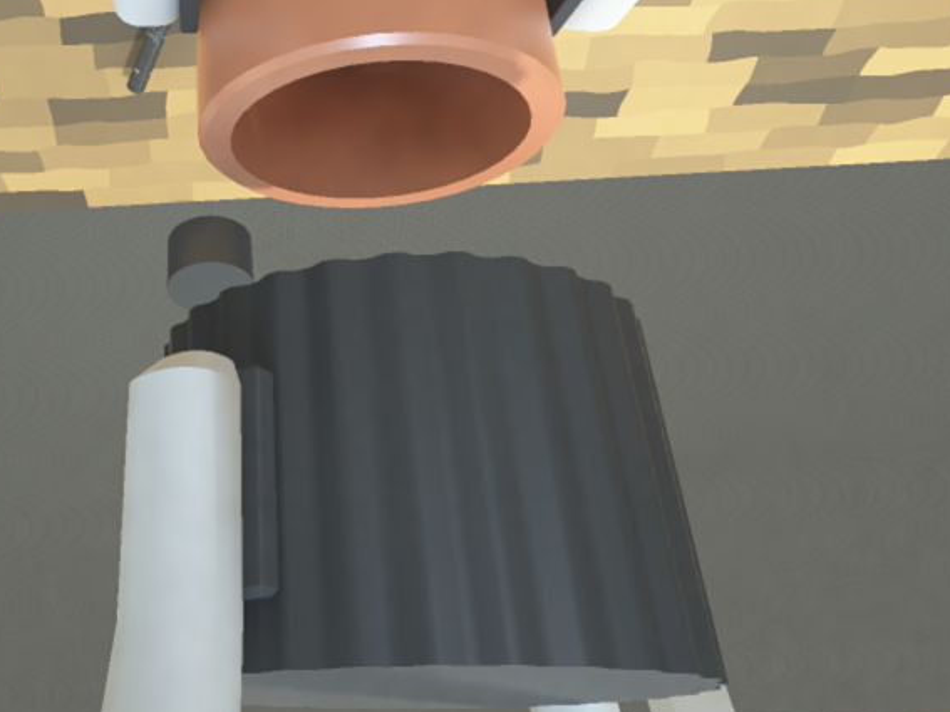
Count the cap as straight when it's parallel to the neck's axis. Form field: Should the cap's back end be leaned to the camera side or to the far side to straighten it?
The back end should be leaned 6° to the far side.
